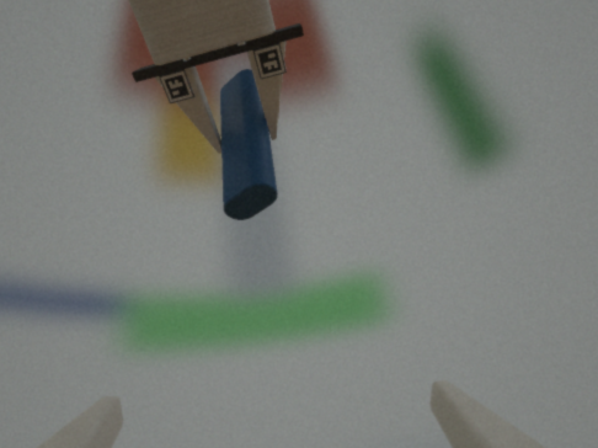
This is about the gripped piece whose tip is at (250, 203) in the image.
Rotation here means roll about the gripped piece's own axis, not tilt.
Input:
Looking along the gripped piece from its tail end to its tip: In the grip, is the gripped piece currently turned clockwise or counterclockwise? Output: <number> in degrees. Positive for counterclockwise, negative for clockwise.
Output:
-26
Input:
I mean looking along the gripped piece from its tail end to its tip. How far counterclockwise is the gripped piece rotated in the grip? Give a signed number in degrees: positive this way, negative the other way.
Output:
-26
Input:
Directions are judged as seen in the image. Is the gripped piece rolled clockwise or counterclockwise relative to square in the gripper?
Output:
Counterclockwise
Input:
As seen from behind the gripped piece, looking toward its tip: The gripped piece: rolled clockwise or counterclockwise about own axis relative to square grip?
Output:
Clockwise
